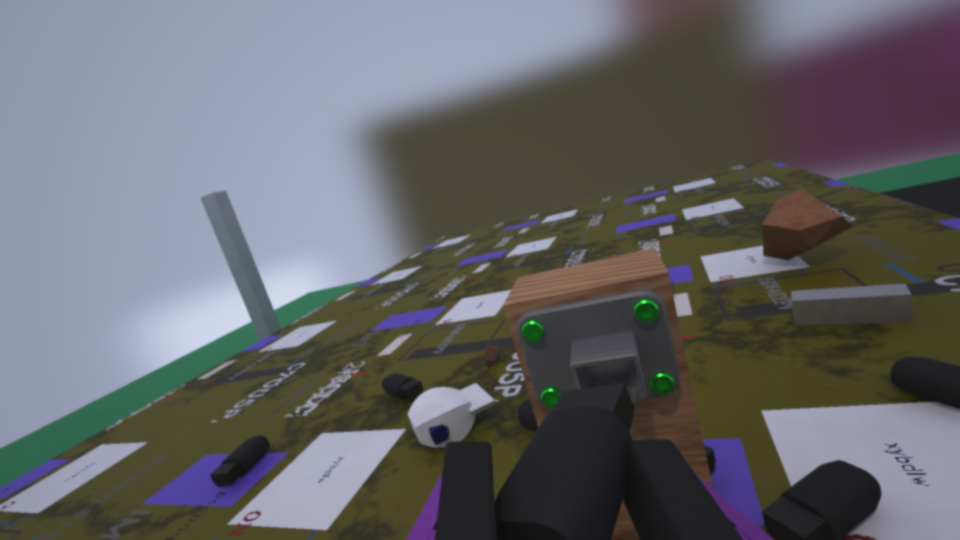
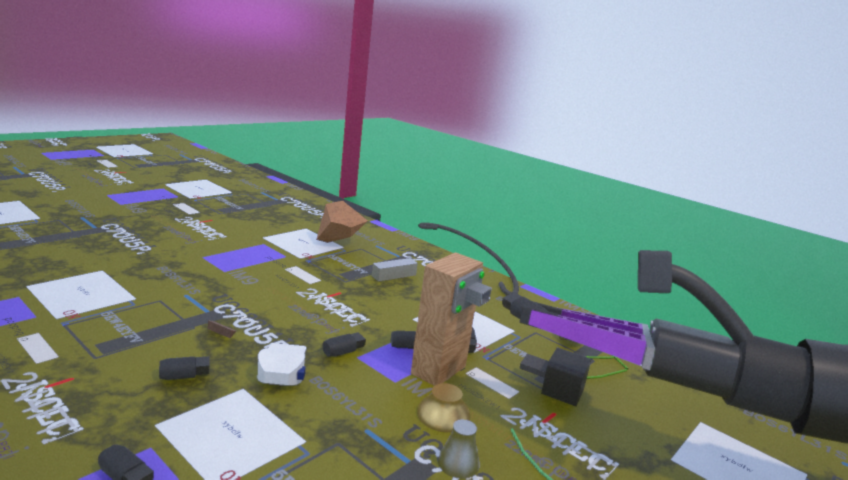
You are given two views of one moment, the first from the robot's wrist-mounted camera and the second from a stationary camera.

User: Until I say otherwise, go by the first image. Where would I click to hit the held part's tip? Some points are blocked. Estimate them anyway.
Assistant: (601, 406)
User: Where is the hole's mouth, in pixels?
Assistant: (608, 381)
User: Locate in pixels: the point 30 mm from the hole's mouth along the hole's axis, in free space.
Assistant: (612, 453)
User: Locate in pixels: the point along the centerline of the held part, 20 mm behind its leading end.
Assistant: (574, 467)
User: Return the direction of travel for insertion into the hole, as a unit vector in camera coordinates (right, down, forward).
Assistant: [0.23, -0.27, 0.93]
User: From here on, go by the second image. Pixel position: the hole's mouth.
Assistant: (485, 297)
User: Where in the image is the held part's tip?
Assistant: (507, 299)
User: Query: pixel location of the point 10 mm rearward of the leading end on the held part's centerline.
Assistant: (516, 304)
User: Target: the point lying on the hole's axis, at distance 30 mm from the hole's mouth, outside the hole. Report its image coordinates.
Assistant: (515, 309)
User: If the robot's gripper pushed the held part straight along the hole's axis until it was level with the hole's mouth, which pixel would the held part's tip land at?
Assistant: (486, 291)
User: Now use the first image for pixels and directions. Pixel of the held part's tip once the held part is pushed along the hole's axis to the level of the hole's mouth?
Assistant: (600, 362)
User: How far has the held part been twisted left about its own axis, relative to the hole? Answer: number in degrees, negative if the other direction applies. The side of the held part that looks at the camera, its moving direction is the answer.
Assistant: 9
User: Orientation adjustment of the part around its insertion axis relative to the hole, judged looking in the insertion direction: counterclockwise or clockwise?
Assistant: clockwise
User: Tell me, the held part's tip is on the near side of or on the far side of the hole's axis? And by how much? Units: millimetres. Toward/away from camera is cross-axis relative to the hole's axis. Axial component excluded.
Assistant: Near side, 5.8 mm
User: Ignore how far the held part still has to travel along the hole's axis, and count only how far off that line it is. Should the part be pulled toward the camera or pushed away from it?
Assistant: pushed
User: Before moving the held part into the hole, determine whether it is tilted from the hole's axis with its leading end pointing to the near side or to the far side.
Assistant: Near side
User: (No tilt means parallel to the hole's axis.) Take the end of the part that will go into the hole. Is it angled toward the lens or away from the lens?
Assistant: Toward the lens
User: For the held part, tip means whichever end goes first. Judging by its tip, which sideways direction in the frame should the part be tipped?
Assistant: Left
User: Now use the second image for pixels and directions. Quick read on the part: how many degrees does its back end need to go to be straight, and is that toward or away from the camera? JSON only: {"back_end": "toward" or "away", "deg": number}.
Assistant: {"back_end": "away", "deg": 14}
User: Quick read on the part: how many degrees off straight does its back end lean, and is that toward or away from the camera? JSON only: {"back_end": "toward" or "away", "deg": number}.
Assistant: {"back_end": "toward", "deg": 14}
